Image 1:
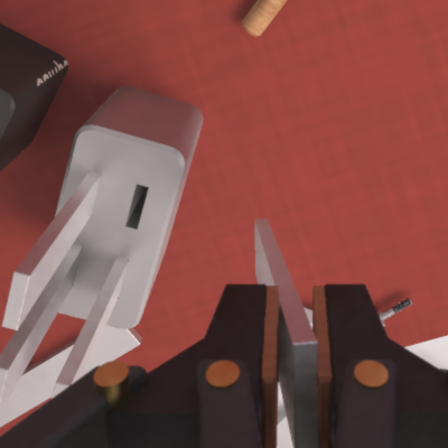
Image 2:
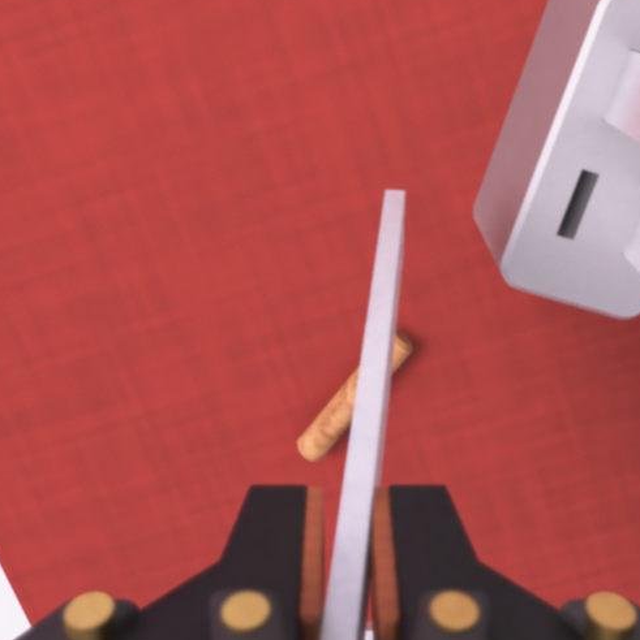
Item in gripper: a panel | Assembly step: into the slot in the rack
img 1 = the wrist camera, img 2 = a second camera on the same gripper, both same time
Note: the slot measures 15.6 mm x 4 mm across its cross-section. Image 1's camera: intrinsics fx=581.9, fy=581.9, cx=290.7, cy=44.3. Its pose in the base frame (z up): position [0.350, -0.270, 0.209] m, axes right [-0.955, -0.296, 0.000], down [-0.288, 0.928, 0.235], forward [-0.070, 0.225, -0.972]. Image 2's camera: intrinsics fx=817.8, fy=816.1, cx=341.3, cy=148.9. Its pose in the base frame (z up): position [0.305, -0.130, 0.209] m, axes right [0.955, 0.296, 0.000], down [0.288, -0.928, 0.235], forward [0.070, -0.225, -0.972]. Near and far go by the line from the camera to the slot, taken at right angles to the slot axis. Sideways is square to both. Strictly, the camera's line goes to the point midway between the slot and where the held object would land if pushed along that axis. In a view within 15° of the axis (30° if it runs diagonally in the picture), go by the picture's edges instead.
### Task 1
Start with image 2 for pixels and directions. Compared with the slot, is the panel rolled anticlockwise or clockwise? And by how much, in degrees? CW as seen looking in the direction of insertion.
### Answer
Anticlockwise, 17°
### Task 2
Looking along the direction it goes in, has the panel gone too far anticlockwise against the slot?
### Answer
Yes
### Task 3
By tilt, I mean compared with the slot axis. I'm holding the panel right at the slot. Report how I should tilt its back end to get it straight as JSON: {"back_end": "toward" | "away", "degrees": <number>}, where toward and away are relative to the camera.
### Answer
{"back_end": "toward", "degrees": 12}
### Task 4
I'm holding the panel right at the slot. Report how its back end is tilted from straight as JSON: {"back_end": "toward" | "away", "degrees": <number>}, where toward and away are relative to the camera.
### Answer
{"back_end": "away", "degrees": 12}
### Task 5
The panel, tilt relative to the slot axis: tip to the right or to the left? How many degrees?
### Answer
Right, 16°
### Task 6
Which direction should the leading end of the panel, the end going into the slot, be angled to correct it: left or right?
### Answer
left
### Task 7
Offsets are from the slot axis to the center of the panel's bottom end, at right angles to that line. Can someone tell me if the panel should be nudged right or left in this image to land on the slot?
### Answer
It should be nudged right.
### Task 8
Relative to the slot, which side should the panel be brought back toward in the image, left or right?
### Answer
Right
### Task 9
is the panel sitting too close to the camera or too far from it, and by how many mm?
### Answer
too close to the camera, 22.5 mm
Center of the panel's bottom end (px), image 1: [261, 245]
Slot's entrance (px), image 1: [136, 207]
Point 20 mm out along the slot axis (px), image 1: [118, 242]
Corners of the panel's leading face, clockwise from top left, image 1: [254, 218], [267, 218], [268, 272], [255, 273]
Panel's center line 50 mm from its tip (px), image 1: [279, 308]
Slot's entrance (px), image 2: [577, 205]
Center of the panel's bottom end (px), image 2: [394, 221]
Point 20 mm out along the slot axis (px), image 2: [607, 236]
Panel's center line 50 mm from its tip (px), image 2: [369, 433]
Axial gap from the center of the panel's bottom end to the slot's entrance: 18.0 mm
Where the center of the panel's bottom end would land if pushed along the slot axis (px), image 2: [389, 194]
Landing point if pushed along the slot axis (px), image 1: [264, 213]
